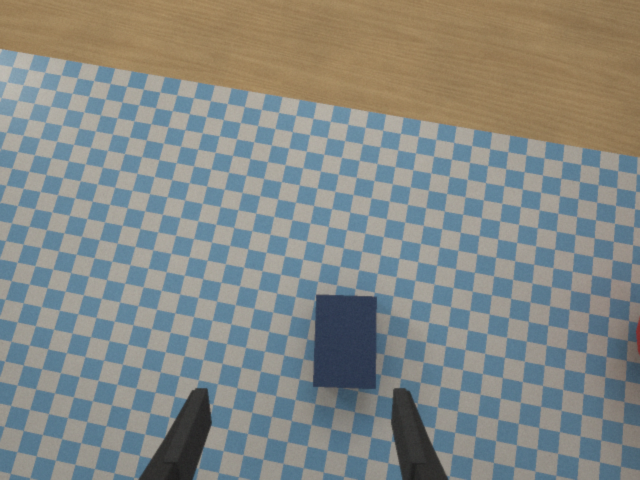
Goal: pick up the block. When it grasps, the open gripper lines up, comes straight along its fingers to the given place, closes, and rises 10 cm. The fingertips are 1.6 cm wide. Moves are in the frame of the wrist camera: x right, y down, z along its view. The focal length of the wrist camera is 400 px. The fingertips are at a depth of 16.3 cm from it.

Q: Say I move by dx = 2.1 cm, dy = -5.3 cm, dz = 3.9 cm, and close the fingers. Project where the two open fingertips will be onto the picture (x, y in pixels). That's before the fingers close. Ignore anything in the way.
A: [273, 269] and [420, 268]

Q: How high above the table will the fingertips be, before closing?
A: 2.5 cm

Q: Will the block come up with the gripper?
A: No

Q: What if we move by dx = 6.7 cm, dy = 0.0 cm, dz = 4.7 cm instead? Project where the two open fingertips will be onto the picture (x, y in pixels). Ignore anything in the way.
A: [362, 368] and [504, 368]

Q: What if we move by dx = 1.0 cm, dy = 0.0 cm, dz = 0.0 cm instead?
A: [233, 405] and [415, 406]
